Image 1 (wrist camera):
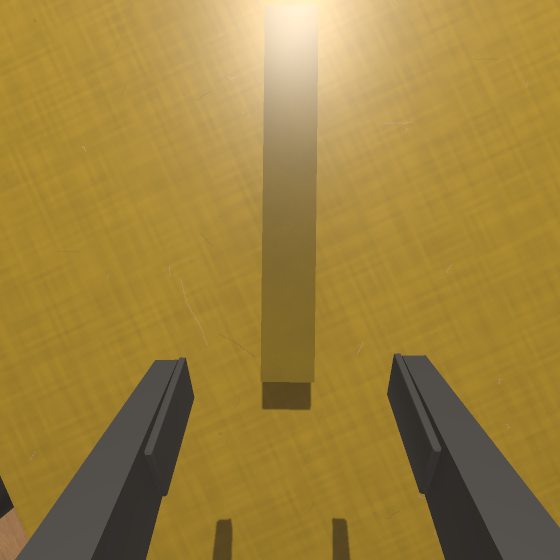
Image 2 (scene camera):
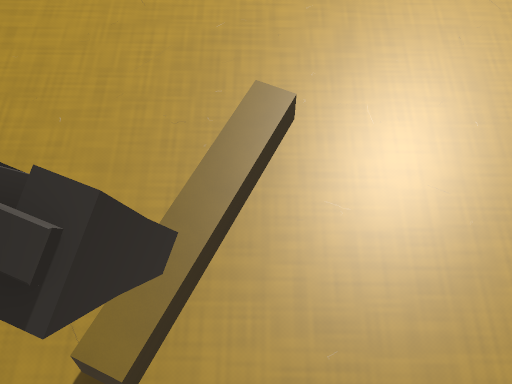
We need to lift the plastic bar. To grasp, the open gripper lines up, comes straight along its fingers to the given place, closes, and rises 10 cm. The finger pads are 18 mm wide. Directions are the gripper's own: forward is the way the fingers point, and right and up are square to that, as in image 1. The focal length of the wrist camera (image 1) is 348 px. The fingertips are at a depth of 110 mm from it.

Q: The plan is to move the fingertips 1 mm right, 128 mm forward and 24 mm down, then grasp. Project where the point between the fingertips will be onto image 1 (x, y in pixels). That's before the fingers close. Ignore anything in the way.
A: (288, 260)

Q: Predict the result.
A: It's held firmly, and lifts cleanly.
